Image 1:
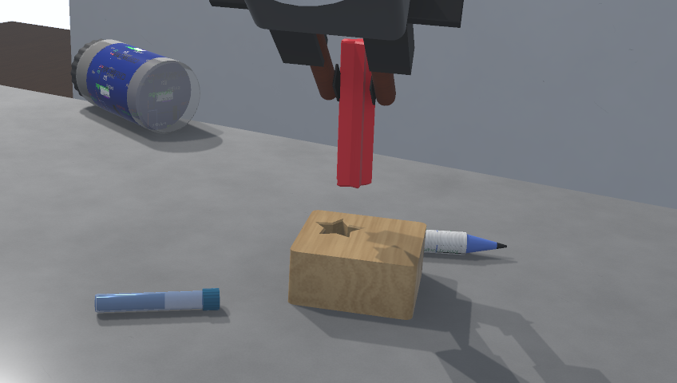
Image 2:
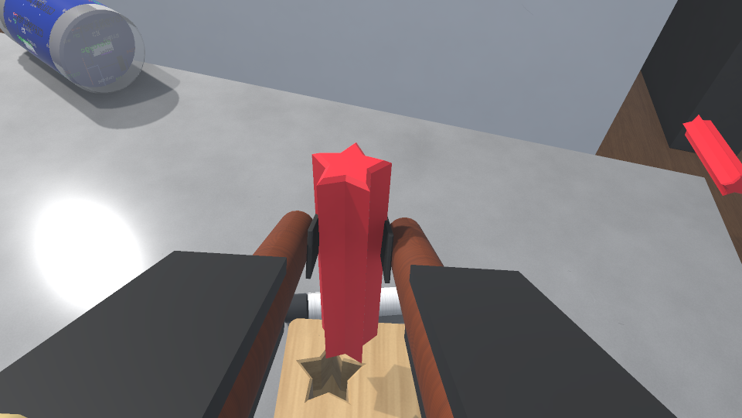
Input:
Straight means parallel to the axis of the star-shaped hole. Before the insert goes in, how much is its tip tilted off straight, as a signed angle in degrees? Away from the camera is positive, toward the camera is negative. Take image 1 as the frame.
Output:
-2.9°

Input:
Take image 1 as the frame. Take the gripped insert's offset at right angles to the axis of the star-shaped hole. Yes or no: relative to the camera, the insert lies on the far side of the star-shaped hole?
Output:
No

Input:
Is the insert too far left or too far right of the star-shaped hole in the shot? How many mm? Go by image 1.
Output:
Right, 6.1 mm

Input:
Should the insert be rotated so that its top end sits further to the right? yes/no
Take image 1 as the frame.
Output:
yes

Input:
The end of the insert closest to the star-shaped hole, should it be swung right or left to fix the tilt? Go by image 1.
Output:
It should be swung left.

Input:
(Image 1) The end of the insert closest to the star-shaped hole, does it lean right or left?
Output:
It leans right.
